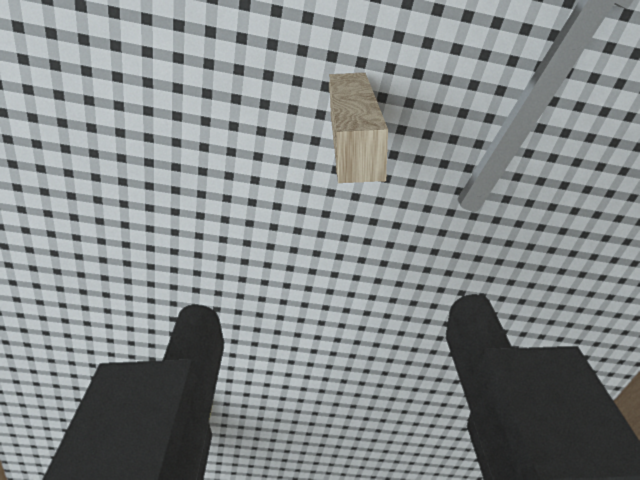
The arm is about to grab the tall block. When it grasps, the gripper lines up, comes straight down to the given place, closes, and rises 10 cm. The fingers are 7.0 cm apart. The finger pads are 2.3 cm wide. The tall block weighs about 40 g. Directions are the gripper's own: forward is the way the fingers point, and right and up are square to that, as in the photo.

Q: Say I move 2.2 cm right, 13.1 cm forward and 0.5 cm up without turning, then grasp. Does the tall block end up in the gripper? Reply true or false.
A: true

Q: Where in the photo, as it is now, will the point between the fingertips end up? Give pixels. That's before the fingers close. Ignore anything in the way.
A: (363, 145)

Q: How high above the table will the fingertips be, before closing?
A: 7.1 cm

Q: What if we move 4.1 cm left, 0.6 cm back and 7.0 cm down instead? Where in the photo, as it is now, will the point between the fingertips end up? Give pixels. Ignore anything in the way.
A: (231, 467)

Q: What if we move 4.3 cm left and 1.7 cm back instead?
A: (185, 369)
